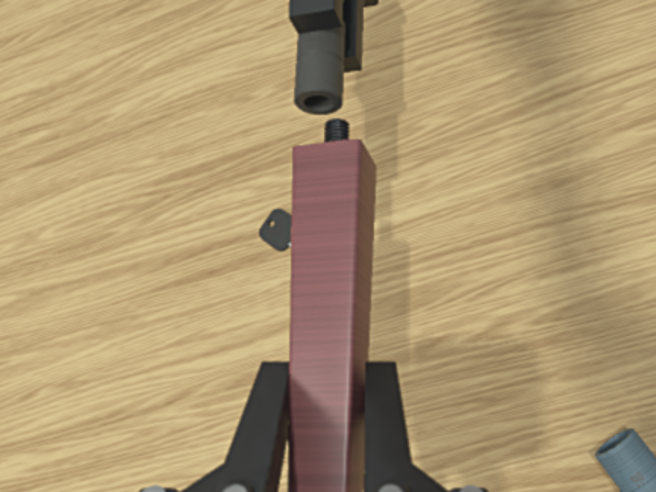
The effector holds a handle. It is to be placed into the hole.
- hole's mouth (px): (318, 103)
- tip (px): (337, 124)
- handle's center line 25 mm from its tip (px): (335, 199)
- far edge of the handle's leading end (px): (336, 129)
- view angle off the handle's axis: 61 degrees
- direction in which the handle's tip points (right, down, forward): [0.00, -0.93, 0.38]
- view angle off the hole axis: 59 degrees
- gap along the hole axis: 0.9 mm
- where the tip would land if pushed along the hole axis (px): (337, 121)
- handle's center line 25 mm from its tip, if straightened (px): (335, 199)

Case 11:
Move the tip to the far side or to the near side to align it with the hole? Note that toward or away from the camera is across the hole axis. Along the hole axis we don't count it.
near side

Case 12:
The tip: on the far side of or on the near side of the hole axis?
far side

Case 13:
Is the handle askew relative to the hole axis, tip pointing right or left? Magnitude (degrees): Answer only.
0 degrees

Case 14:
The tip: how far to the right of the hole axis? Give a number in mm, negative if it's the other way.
+5.9
